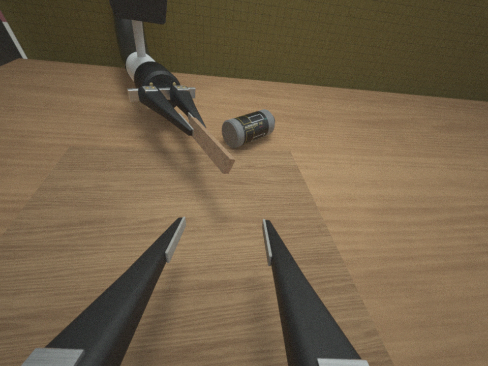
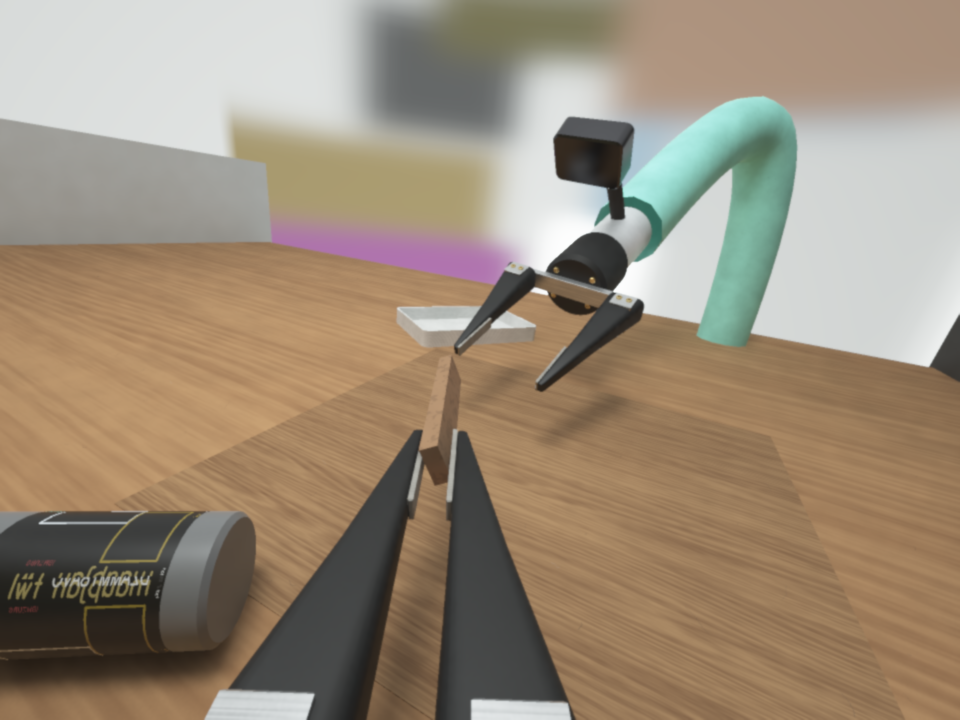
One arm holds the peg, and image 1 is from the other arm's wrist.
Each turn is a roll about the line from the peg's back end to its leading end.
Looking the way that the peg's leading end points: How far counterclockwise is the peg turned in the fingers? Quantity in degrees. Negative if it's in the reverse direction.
20
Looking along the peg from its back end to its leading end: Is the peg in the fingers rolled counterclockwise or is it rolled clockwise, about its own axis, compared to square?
counterclockwise
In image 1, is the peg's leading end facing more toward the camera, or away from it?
toward
